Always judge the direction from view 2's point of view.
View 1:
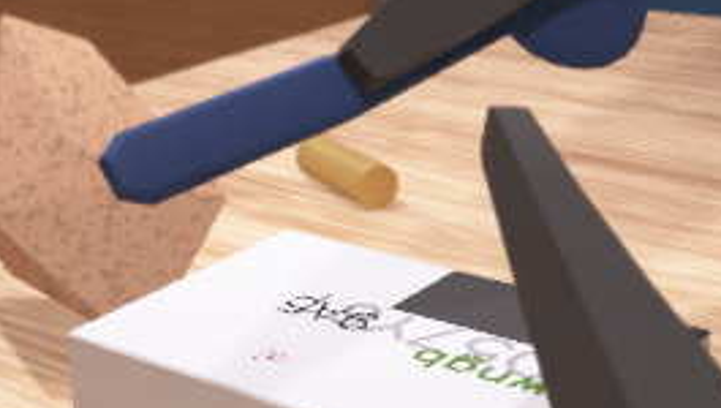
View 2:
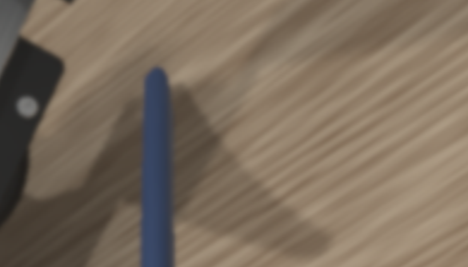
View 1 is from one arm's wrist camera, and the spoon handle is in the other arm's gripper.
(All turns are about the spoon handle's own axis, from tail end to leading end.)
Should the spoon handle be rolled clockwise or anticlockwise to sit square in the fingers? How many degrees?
Clockwise, 7°
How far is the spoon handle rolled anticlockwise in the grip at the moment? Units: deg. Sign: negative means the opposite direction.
7
